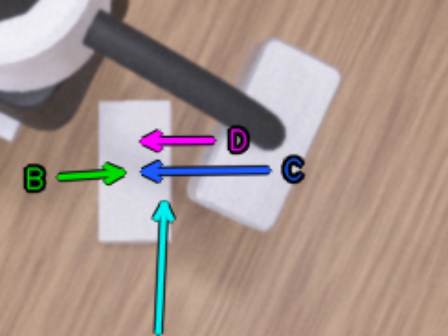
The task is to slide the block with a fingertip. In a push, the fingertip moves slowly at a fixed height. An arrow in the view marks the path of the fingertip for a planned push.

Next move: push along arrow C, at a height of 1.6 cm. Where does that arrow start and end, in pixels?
From (267, 170) to (144, 171)

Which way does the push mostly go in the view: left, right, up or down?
left

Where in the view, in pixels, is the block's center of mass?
(136, 172)

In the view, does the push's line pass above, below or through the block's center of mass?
Through it

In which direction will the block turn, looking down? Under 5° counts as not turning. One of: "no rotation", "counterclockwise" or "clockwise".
no rotation
